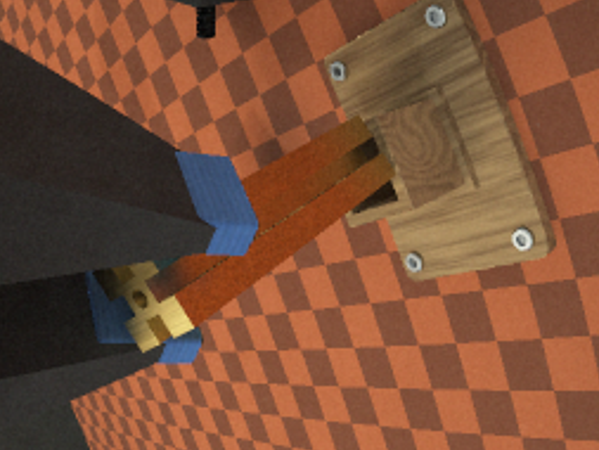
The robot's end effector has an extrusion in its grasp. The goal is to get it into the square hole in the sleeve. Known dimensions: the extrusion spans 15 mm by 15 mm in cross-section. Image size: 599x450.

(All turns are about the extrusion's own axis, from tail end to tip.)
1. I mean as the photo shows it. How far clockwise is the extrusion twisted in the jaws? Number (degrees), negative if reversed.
+27

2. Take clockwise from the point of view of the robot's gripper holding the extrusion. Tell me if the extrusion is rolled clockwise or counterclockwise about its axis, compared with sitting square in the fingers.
clockwise

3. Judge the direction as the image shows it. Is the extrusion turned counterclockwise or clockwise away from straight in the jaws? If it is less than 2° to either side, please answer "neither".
clockwise

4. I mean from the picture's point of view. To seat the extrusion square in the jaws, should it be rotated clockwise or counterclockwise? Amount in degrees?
27° counterclockwise
